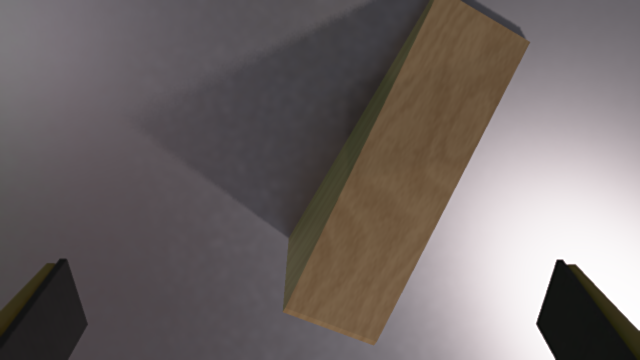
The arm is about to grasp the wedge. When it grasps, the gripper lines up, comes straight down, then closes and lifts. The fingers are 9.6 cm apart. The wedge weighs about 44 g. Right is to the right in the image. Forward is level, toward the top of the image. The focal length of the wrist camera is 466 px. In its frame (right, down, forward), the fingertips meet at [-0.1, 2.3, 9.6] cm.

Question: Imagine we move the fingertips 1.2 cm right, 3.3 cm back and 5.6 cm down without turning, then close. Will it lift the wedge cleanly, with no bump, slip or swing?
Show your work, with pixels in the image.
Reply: Open fingertips: [211, 252] and [488, 253]
Their height above the table: 2.0 cm
Way in: clear.
The fingers overlap it by 2.0 cm from their tips.
Width at the pads: 4.5 cm
Once gripped, the pads press on it head-on.
Weight: about 44 g
Center of mass: [377, 201], 2.1 cm horizontally from the middle of where it's gripped
The pads can hold that.
Answer: Yes

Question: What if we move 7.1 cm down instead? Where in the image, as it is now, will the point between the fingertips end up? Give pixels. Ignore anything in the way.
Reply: [313, 147]

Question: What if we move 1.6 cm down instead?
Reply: [313, 244]

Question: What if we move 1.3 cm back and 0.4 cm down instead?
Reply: [314, 322]

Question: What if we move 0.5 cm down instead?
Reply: [313, 275]
